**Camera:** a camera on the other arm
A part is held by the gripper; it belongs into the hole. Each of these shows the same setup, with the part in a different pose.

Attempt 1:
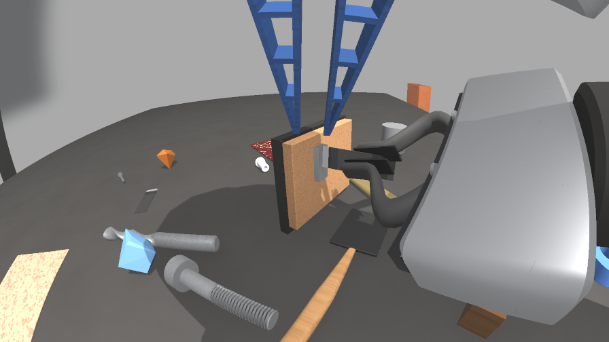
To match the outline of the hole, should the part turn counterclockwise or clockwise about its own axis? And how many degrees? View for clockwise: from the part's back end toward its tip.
Counterclockwise, 5°

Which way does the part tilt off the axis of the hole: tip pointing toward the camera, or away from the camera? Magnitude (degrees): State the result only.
Toward, 5°

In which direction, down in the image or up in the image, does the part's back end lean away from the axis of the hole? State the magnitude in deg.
Up, 3°

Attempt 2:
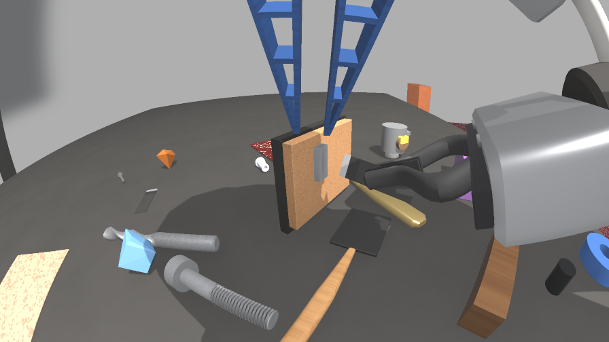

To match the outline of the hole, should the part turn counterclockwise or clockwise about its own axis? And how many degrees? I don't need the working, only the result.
Counterclockwise, 17°

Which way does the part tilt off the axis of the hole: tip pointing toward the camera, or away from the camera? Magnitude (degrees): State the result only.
Toward, 3°

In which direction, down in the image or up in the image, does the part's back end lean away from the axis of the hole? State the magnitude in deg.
Down, 6°

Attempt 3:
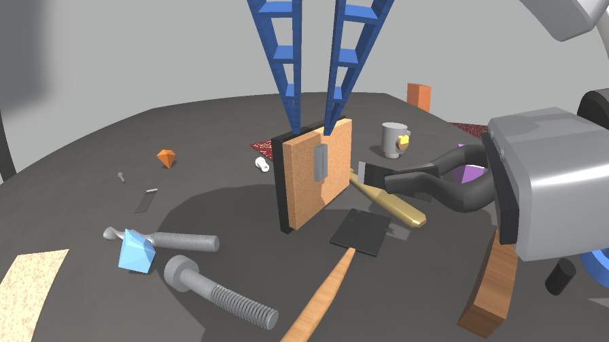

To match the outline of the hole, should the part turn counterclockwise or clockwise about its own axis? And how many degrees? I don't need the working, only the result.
0°

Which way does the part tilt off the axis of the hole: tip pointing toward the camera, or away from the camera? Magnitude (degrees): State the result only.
0°

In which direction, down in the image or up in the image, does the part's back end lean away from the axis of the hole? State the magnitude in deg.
0°

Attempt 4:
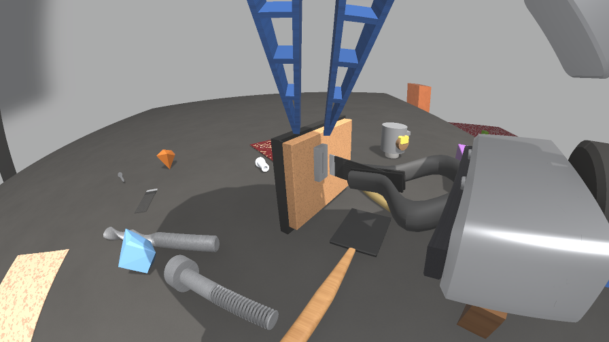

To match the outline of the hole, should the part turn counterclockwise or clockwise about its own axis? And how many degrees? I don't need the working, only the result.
Clockwise, 2°

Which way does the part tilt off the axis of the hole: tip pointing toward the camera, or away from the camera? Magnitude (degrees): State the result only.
Away, 8°

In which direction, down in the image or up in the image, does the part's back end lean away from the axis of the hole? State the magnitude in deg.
Down, 4°

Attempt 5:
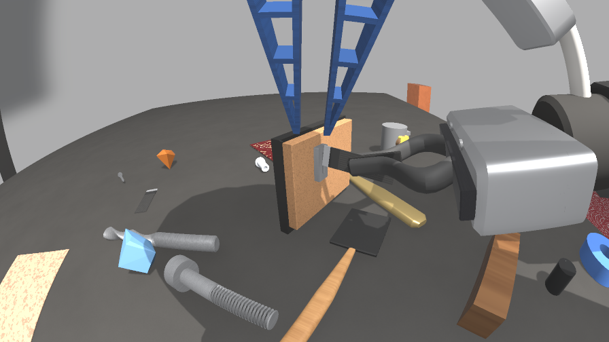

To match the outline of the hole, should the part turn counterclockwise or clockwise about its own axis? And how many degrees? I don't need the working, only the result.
0°

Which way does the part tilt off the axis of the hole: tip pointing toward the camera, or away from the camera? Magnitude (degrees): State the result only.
Toward, 12°

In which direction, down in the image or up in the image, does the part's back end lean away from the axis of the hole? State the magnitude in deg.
Down, 2°

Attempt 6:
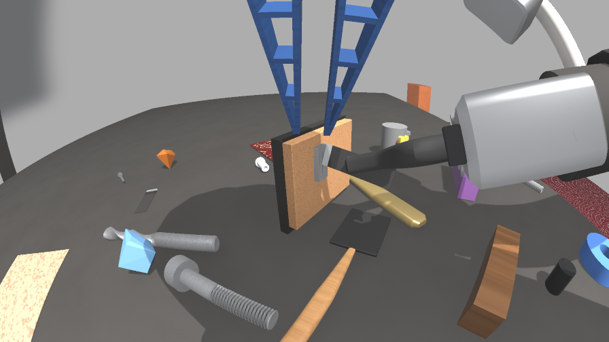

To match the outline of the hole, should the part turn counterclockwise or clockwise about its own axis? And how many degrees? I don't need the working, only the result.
Counterclockwise, 16°

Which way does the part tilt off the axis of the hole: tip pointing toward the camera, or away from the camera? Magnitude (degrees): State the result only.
Toward, 3°

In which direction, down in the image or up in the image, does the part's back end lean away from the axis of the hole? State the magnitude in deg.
Down, 6°

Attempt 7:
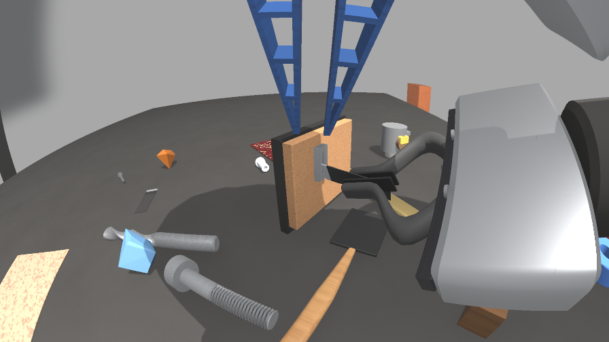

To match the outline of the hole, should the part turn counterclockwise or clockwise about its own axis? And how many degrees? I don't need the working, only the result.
Clockwise, 24°

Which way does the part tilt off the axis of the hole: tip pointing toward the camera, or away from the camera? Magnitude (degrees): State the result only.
Away, 4°

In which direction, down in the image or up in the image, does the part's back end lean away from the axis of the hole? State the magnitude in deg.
Down, 2°

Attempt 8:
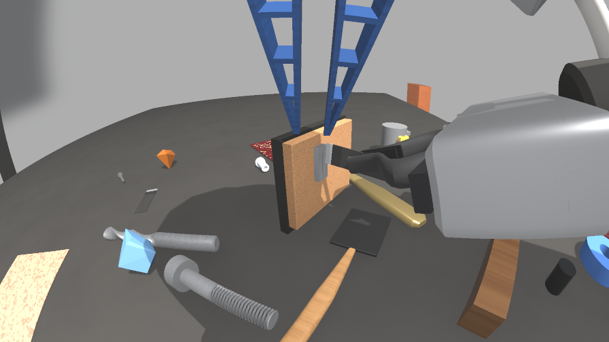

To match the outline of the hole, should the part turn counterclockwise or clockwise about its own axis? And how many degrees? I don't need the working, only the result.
Clockwise, 1°

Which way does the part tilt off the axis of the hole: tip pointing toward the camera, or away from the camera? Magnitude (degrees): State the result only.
Toward, 7°

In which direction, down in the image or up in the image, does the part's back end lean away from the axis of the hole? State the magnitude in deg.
Down, 3°
